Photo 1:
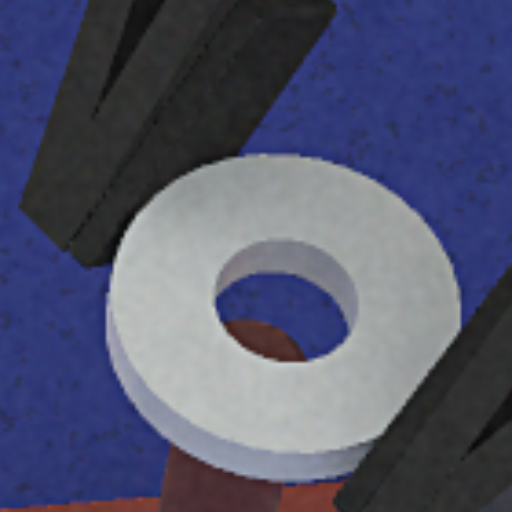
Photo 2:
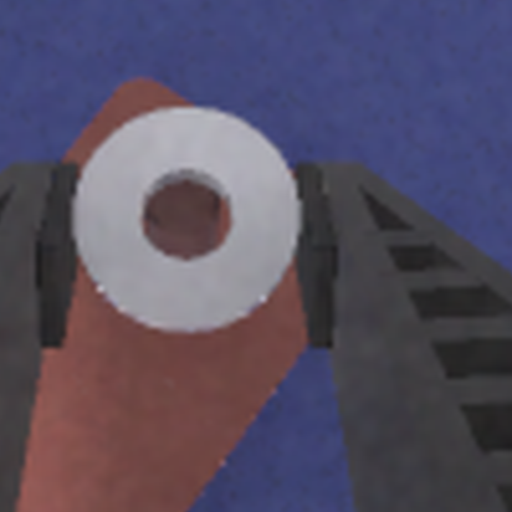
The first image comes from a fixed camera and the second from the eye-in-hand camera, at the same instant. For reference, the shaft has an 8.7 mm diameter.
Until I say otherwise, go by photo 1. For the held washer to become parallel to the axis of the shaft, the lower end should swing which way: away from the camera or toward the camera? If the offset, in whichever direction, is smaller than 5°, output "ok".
ok
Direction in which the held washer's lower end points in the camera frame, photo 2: [0.03, 0.41, 0.91]
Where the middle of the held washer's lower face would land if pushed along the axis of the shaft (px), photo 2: [186, 224]
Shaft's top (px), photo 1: [248, 367]
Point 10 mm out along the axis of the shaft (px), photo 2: [181, 168]
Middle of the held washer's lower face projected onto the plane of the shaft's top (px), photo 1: [276, 336]
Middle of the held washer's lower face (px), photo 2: [186, 223]
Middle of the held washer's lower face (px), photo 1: [277, 332]
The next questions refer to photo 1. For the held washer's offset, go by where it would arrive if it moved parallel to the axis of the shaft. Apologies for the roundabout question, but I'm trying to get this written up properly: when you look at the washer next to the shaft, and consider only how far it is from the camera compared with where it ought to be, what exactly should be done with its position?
Move it closer to the camera
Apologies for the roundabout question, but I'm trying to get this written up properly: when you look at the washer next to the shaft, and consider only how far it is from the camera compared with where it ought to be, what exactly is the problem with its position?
It's too far from the camera
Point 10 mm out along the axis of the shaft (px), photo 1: [265, 292]
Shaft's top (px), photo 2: [181, 196]
